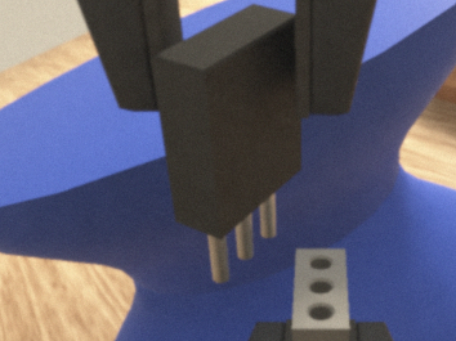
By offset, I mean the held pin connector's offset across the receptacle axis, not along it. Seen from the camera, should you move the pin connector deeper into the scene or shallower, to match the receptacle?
Shallower
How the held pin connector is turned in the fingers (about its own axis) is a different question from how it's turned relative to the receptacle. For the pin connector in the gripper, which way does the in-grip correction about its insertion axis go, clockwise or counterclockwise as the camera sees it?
counterclockwise
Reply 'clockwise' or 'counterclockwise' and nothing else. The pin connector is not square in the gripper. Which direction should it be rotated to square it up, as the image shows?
counterclockwise
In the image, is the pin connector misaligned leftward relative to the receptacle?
Yes
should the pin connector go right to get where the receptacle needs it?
yes
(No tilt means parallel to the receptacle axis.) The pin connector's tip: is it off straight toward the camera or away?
Away, by 6.4°.
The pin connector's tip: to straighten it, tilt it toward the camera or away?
Toward, by 6.4°.
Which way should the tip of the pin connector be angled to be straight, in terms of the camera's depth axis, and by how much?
Toward the camera, 6.4°
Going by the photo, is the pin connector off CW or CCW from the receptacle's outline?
It's off 30.2° CW.
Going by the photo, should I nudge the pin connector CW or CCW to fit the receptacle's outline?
Nudge it 30.2° CCW.
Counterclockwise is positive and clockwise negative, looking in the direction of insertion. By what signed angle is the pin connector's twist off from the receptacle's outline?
-30.2°
